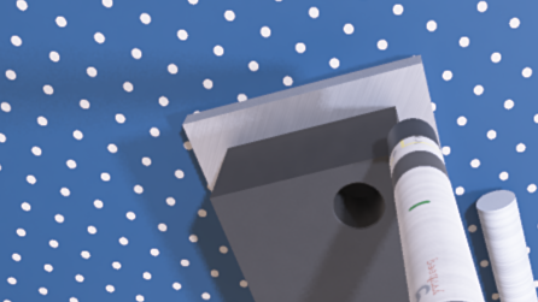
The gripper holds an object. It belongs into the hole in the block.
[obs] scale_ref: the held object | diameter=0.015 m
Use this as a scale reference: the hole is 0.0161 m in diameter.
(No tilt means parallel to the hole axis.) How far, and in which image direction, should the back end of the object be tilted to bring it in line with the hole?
2° to the left

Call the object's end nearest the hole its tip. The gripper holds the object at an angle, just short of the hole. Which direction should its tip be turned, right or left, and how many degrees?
Right, 2 degrees

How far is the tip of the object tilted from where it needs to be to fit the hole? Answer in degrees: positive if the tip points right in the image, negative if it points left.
-2°

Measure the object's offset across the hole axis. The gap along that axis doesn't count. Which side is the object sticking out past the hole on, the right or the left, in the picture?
right

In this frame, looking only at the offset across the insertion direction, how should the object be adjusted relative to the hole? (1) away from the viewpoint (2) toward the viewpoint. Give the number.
1
